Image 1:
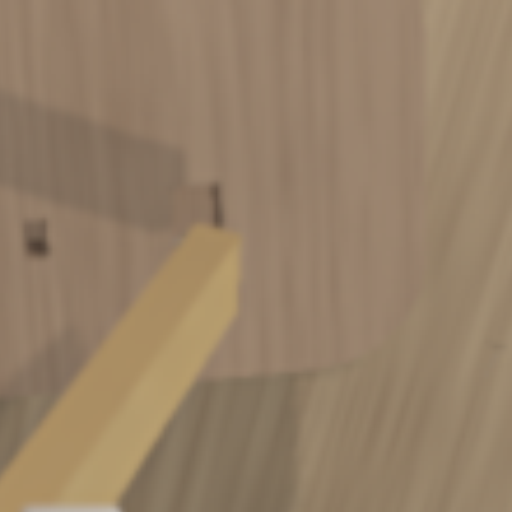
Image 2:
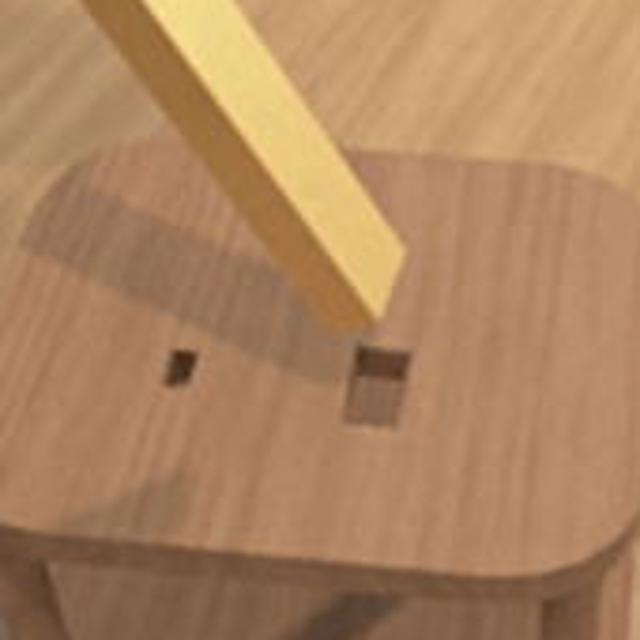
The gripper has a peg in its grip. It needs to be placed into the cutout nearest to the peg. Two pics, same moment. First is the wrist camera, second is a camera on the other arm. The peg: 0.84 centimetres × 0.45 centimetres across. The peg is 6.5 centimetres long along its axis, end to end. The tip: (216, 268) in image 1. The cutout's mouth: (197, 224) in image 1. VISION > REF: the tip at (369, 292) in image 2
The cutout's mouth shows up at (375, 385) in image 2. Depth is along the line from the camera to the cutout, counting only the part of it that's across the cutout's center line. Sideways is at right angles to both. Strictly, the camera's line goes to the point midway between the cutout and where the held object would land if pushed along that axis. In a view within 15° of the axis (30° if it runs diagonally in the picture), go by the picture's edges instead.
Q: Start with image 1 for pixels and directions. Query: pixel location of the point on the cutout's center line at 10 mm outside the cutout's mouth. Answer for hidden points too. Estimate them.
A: (218, 275)
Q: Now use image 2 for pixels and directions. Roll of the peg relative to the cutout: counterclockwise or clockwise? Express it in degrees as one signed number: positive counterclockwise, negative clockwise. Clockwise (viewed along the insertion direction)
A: -6
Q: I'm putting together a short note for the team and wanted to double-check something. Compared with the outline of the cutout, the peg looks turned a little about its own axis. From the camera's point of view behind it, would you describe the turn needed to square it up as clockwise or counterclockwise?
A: Counterclockwise
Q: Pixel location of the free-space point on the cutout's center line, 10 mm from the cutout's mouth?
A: (369, 299)
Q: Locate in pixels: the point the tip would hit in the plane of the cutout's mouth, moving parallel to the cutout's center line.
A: (374, 378)
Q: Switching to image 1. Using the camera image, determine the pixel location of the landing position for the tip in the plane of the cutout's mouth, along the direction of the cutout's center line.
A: (195, 217)
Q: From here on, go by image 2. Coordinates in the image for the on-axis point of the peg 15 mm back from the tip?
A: (266, 149)
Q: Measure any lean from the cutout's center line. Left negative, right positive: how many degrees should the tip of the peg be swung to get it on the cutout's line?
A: -28°
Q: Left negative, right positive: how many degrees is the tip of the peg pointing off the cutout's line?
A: 28°
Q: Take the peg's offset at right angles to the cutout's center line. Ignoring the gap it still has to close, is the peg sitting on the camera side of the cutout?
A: No
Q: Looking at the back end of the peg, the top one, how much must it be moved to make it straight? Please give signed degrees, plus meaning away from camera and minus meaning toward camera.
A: -10°
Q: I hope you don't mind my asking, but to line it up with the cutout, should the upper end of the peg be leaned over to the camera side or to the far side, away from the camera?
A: Camera side
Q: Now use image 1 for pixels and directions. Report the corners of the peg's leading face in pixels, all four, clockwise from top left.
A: (195, 223), (241, 234), (236, 313), (191, 300)
